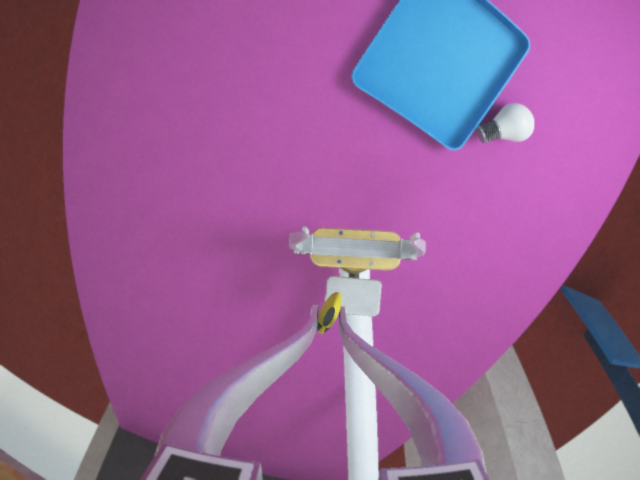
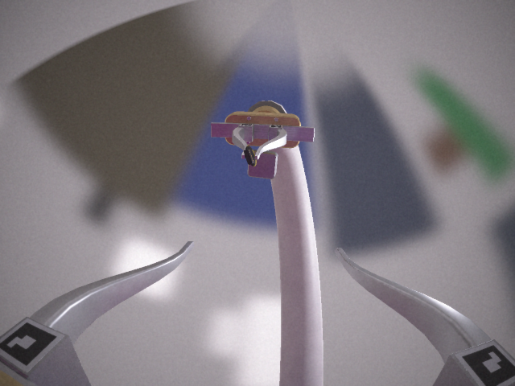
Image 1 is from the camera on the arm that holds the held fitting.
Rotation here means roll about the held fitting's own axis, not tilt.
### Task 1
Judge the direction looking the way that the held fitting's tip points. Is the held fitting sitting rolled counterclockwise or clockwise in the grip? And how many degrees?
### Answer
clockwise, 22°
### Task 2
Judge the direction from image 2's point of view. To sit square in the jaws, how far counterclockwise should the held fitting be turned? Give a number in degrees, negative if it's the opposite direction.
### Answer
-22
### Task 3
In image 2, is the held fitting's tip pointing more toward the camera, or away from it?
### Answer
toward
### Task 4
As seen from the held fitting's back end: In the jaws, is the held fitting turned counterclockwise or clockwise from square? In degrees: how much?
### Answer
clockwise, 22°
